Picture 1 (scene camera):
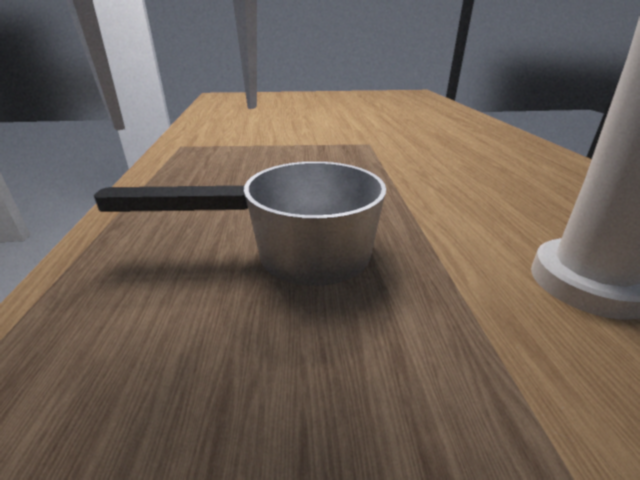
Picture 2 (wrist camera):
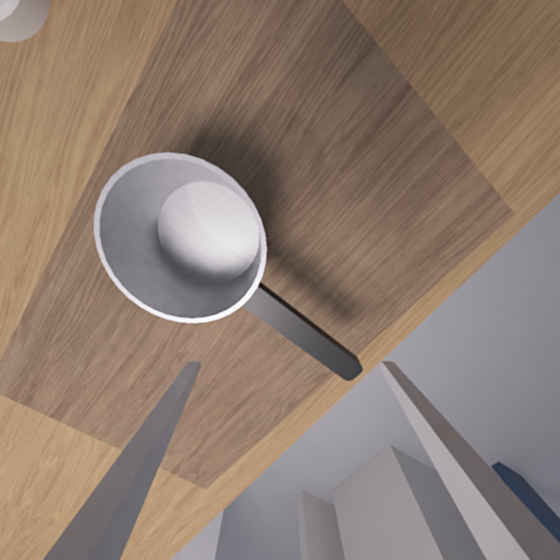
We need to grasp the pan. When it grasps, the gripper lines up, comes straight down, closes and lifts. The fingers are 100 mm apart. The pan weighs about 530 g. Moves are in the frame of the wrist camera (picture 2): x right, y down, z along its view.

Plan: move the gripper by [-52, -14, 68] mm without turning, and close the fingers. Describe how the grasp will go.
A finger hits the pan on the way in.
